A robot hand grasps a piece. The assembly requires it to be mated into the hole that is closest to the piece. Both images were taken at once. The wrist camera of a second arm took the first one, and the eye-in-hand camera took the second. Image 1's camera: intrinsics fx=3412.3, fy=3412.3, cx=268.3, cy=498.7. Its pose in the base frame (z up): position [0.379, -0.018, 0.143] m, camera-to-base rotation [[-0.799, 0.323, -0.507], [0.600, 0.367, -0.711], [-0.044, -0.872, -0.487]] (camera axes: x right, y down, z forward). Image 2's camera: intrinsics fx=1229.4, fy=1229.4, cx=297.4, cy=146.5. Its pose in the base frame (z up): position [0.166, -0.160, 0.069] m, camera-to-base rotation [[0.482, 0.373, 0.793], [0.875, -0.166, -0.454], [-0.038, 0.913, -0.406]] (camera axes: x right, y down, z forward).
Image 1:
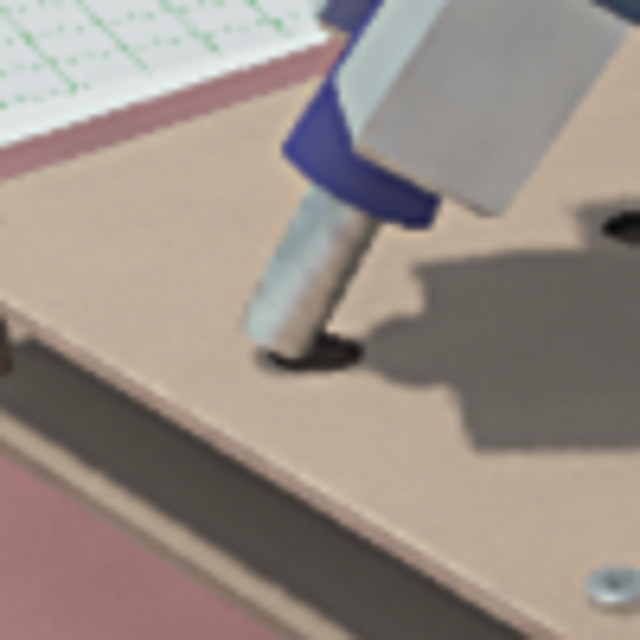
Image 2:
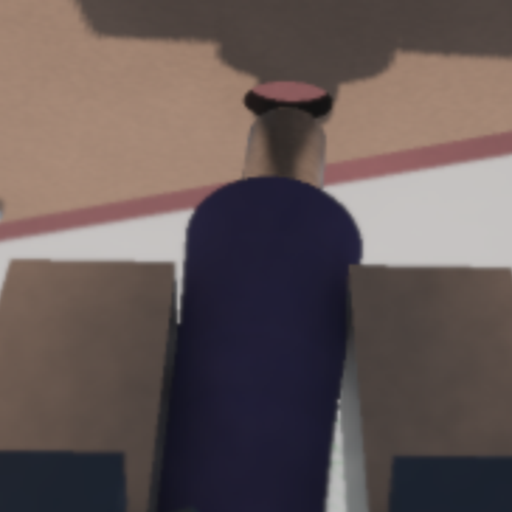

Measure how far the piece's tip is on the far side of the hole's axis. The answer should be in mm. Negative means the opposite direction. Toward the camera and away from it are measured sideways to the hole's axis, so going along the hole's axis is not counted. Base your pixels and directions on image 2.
+3
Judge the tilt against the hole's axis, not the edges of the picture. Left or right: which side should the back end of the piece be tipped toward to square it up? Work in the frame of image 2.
Right
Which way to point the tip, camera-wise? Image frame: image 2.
Toward the camera.
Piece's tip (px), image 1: (273, 338)
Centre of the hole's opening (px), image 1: (316, 353)
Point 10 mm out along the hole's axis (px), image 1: (311, 233)
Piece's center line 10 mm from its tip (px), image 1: (334, 226)
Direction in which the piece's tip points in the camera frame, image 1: [-0.46, 0.82, 0.34]
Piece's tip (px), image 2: (287, 138)
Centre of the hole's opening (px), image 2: (288, 102)
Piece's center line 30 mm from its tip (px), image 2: (251, 422)
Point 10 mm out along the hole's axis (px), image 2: (283, 221)
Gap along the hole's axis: 2 mm
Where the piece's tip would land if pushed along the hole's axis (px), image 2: (288, 120)
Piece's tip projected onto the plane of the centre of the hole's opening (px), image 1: (274, 357)
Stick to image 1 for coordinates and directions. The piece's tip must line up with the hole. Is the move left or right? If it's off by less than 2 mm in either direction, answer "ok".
Right
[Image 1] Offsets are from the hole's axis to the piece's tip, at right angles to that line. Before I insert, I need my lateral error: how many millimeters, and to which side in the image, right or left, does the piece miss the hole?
3 mm, left
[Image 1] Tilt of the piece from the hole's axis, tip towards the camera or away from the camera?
Towards
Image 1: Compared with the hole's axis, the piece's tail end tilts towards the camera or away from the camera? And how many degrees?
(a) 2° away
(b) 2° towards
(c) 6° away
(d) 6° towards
c
